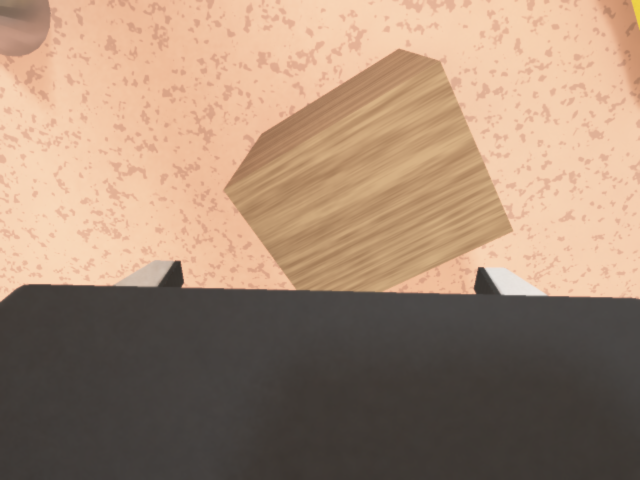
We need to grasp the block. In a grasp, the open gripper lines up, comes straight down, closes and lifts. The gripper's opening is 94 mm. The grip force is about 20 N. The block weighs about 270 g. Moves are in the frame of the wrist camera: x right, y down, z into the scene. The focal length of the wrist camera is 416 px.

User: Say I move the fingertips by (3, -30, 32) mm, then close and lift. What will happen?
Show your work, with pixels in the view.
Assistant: Open fingertips: (217, 189) and (454, 194)
Their height above the table: 65 mm
Way in: a finger hits the block at (469, 225).
Answer: A finger hits the block on the way in.

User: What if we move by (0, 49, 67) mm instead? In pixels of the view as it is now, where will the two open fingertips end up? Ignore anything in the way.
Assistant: (228, 362) and (423, 367)

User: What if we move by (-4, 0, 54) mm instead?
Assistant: (212, 262) and (420, 266)
